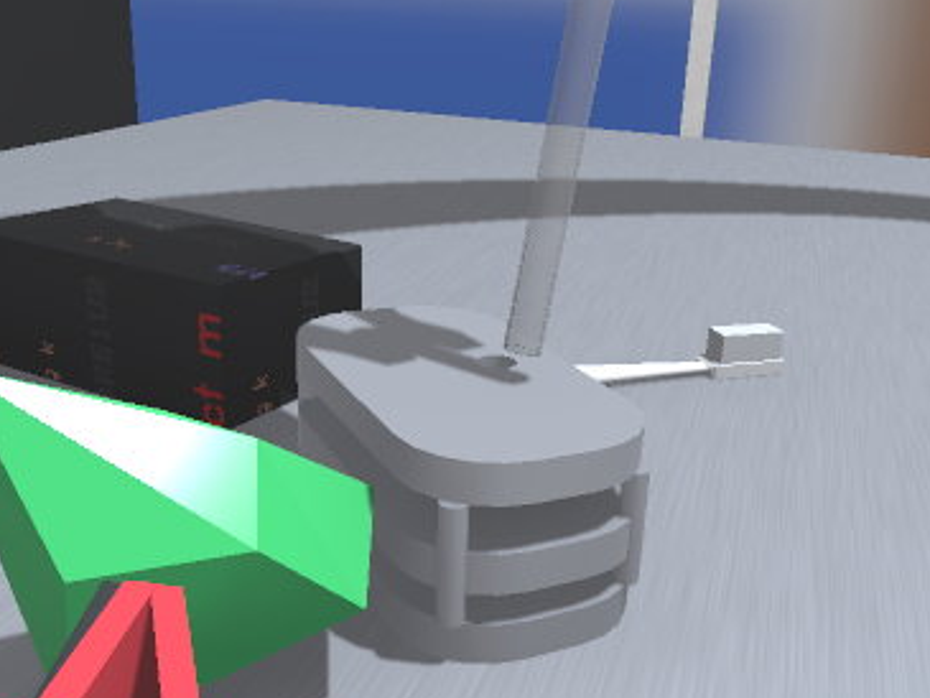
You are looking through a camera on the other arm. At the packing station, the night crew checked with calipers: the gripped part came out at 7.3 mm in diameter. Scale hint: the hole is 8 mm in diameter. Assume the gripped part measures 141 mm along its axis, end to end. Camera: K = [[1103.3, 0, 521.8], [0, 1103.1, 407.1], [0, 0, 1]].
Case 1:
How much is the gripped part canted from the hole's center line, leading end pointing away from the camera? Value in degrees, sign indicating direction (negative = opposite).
-5
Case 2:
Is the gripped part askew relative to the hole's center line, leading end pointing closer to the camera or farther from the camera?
Closer
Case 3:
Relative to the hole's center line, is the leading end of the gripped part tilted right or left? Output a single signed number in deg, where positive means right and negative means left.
-8
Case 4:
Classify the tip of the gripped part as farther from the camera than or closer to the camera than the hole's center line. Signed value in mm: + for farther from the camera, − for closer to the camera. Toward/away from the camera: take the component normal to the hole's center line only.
-9.2
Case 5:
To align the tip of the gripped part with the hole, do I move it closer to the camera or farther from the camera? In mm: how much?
9.2 mm farther
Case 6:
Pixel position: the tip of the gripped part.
[522, 350]
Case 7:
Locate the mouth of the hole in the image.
[497, 361]
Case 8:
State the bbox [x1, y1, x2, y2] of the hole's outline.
[477, 355, 516, 368]
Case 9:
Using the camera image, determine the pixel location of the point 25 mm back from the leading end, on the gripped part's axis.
[548, 220]
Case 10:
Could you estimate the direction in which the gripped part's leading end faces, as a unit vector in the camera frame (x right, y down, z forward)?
[-0.19, 0.94, 0.27]
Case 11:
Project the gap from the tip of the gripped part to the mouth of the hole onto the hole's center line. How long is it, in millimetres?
5.7 mm
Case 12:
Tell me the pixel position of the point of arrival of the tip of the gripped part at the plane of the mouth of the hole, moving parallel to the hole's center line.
[520, 378]
